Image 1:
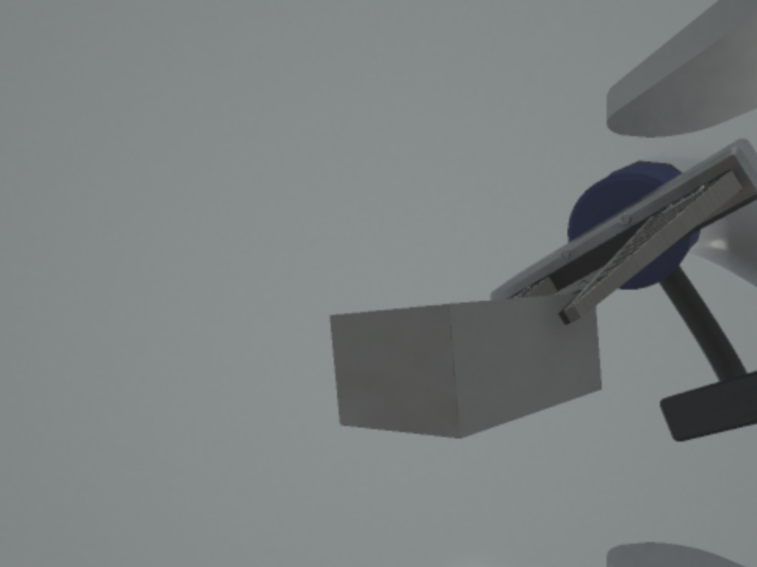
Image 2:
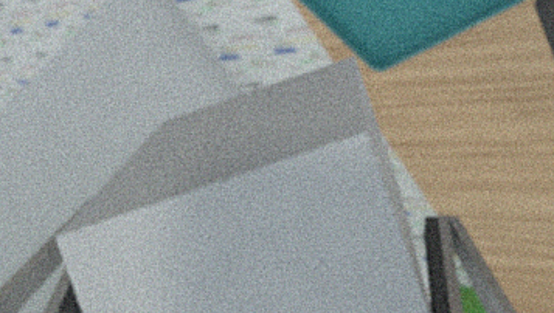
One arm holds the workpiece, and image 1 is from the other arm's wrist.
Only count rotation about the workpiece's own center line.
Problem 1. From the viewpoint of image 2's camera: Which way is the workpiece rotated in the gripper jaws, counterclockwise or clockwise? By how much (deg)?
Counterclockwise, 22 degrees
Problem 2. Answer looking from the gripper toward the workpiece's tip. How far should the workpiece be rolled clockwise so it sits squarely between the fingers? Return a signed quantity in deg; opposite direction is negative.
22
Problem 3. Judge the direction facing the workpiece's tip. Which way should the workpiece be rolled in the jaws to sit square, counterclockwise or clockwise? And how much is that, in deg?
Counterclockwise, 22 degrees
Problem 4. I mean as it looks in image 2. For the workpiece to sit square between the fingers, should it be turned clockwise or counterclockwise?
Clockwise
